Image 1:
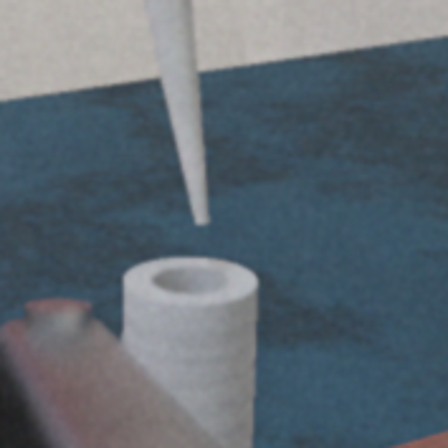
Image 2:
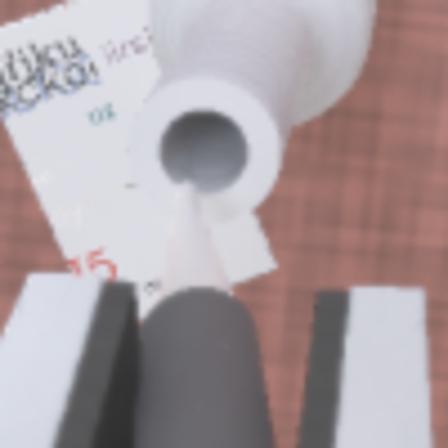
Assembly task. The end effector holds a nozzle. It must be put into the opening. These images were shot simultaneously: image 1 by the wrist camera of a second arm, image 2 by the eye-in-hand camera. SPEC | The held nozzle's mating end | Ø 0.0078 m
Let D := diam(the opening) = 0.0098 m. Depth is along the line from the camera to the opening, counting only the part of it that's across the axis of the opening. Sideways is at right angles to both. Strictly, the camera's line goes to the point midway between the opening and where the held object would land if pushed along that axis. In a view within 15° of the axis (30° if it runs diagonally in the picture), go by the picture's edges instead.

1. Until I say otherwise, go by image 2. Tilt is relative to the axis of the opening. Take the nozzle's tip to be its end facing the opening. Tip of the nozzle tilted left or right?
Left
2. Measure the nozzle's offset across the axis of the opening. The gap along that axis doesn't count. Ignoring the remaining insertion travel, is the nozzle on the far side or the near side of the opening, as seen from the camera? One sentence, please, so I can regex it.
It is on the far side.
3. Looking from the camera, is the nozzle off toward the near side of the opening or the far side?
Far side
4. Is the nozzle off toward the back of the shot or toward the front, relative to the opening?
Toward the back
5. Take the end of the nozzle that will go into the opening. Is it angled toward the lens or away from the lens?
Away from the lens
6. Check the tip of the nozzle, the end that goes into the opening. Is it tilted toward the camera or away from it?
Away from it
